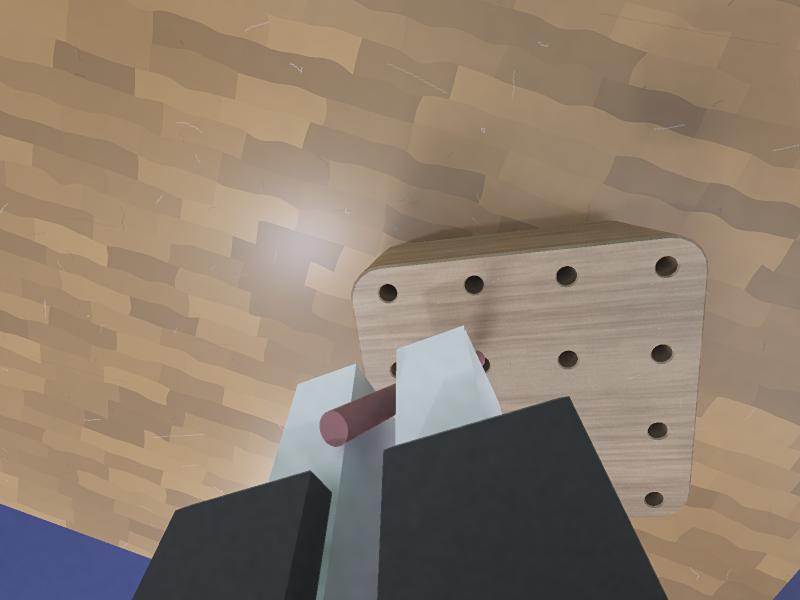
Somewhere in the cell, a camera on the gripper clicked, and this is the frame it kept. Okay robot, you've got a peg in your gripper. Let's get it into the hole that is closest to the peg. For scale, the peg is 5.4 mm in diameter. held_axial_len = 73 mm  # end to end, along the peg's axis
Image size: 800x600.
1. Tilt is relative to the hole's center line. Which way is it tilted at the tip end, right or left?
right
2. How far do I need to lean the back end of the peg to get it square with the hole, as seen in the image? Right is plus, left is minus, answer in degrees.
18°
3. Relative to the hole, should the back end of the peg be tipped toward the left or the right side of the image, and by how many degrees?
Toward the right side, 18 degrees
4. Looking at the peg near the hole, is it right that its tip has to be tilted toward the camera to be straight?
Yes
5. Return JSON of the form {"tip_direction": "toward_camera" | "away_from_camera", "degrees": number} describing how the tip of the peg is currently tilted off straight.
{"tip_direction": "away_from_camera", "degrees": 19}
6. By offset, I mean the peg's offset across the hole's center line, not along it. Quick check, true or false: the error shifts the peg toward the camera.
True
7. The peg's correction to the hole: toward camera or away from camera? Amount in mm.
Away from camera, 5 mm.
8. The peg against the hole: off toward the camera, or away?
toward the camera
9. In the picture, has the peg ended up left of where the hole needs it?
Yes
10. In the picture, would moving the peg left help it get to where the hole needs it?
No
